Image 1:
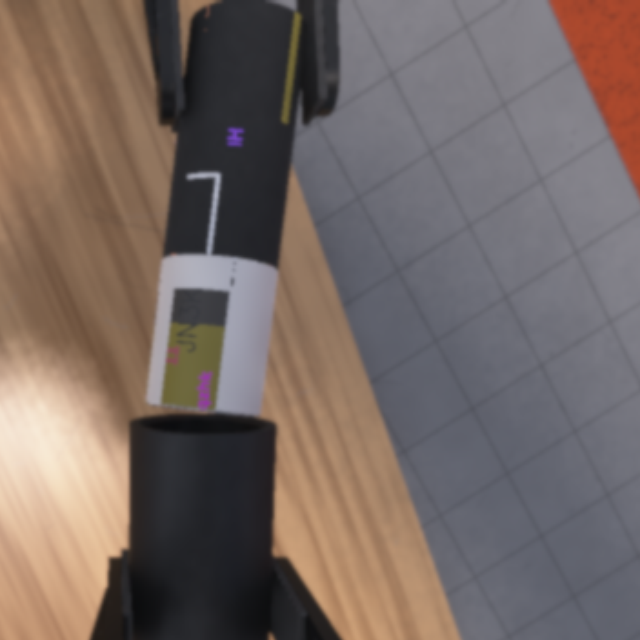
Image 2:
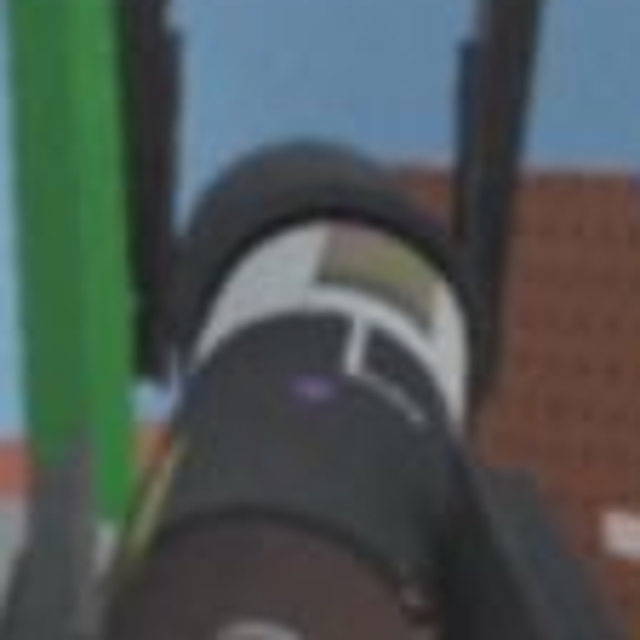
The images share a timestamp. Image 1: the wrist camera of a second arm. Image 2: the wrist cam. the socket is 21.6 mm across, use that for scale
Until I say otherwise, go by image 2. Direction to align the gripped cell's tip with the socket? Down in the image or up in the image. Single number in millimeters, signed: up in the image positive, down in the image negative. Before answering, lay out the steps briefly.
Tip at [336, 349], socket at [334, 344]
Gap along the axis ≈ 2.2 mm
Pushed straight in, it lands at [335, 345]
Its miss has a component of 1.7 px down in the image
Scale that way ≈ 12.05 px/mm
Offset = 1.7 / 12.05 = 0.1 mm
Answer: 0.1
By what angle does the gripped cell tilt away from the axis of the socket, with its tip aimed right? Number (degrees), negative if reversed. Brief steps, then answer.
Tip at [336, 349]
50 mm back along its center line: [286, 560]
If it were straight, that would be at [381, 466]
The difference has a component of 94.1 px left
At about 15.6 px/mm, that's 94.1 / 15.6 = 6.0 mm
Its back end leans asin(6.0 / 50) = 7° that way, so its tip points right
Answer: 7
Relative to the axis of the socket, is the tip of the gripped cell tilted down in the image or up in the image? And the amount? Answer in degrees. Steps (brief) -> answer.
Tip at [336, 349]
50 mm back along its center line: [286, 560]
If it were straight, that would be at [381, 466]
The difference has a component of 97.8 px down in the image
At about 15.63 px/mm, that's 97.8 / 15.63 = 6.3 mm
Its back end leans asin(6.3 / 50) = 7° that way, so its tip points up in the image
Answer: Up, 7°
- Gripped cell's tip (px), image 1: [202, 411]
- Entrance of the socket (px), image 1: [202, 423]
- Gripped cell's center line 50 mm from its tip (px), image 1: [235, 136]
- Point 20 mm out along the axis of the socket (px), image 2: [348, 382]
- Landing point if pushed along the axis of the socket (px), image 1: [201, 423]
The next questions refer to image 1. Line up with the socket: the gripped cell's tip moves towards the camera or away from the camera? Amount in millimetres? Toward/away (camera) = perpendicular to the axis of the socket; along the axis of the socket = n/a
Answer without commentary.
Towards, 0.1 mm
